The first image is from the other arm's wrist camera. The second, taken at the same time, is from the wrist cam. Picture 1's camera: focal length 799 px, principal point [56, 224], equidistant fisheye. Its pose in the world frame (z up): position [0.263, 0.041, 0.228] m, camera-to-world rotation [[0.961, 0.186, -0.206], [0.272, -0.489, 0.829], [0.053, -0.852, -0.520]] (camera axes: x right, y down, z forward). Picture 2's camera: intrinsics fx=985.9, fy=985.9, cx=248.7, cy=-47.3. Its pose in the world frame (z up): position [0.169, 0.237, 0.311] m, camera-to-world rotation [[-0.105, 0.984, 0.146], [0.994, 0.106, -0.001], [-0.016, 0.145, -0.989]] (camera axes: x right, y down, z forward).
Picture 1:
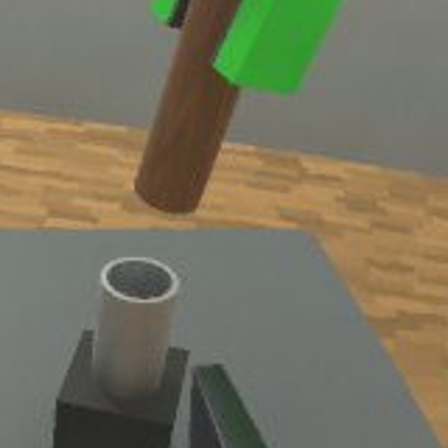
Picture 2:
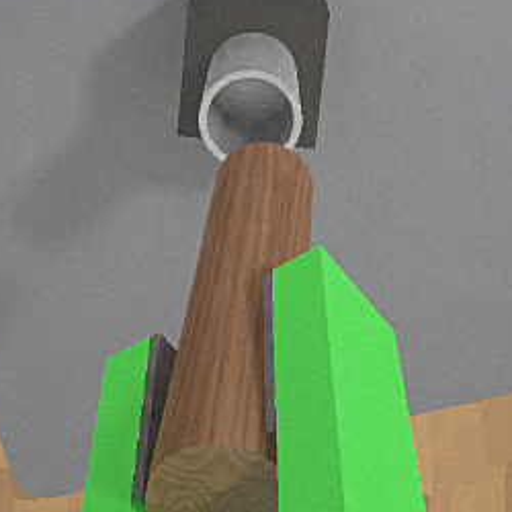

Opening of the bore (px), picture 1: [139, 279]
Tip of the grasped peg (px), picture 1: [167, 193]
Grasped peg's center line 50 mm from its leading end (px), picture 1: [218, 39]
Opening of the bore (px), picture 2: [250, 120]
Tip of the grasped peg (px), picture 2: [264, 185]
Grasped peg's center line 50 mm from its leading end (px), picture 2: [242, 352]
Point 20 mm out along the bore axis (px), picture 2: [248, 149]
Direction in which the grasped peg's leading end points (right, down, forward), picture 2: [0.09, -0.30, 0.95]
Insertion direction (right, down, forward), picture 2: [0.02, -0.14, 0.99]
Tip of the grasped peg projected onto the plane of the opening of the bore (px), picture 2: [264, 139]
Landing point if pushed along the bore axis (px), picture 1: [155, 275]
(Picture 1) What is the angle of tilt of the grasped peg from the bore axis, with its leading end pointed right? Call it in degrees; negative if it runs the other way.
-9
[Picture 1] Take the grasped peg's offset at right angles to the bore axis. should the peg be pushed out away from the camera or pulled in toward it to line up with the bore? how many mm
pulled in toward the camera, 3.4 mm
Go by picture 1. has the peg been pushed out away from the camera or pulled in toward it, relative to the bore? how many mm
pushed out away from the camera, 3.4 mm
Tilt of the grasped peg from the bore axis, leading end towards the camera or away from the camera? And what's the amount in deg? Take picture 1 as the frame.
Away, 4 degrees
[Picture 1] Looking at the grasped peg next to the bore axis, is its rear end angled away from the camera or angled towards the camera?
Towards
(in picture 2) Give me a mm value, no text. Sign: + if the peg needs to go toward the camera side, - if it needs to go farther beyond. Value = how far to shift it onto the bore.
4.5
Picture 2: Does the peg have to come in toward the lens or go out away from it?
in
